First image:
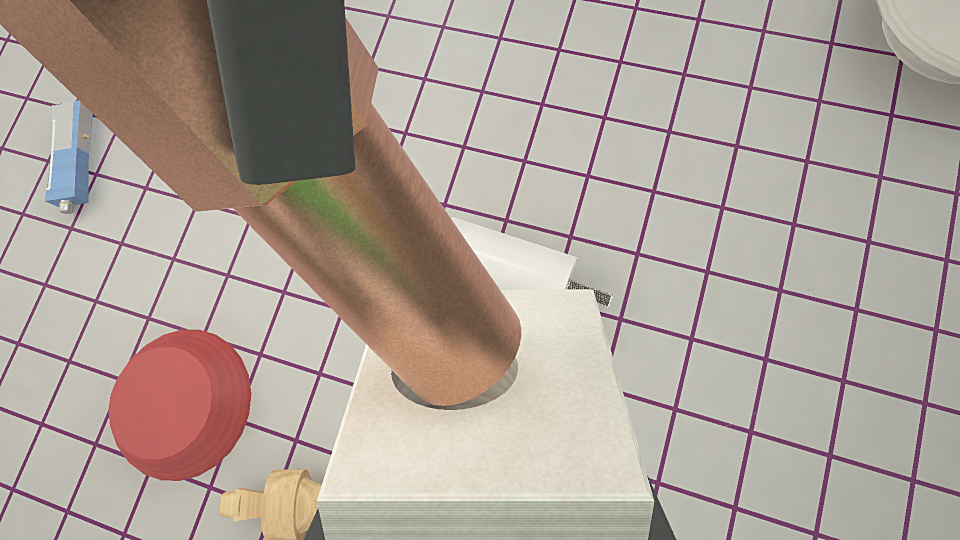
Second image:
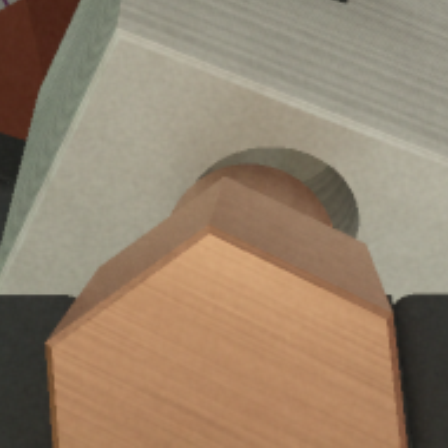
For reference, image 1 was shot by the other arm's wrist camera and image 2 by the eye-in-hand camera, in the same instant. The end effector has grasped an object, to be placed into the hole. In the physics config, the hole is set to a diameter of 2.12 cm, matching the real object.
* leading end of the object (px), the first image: (463, 349)
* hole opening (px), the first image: (454, 366)
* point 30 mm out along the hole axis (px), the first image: (445, 199)
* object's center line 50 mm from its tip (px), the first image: (247, 86)
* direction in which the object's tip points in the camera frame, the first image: [0.46, 0.66, 0.60]
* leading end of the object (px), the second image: (249, 253)
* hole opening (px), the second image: (270, 221)
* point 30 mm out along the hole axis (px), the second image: (276, 409)
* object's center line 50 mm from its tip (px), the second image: (237, 355)
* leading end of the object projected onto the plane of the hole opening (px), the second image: (249, 225)
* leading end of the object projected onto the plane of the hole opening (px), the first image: (464, 374)
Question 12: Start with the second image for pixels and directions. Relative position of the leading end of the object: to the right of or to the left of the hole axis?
left
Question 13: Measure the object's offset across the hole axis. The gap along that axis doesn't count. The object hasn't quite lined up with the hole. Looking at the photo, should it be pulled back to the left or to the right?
It should be pulled back to the right.
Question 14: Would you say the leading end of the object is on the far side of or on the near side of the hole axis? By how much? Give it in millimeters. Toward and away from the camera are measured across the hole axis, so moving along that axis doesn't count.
far side, 0.6 mm
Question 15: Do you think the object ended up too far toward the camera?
No
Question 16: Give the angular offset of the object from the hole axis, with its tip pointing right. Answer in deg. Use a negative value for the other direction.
1
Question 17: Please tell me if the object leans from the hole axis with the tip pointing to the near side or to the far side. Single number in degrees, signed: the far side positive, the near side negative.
29
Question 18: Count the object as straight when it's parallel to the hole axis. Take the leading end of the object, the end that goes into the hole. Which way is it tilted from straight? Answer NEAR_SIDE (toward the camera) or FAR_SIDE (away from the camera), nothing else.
FAR_SIDE
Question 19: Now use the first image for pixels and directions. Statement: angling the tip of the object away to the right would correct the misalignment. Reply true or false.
false
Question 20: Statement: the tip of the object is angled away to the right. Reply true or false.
true
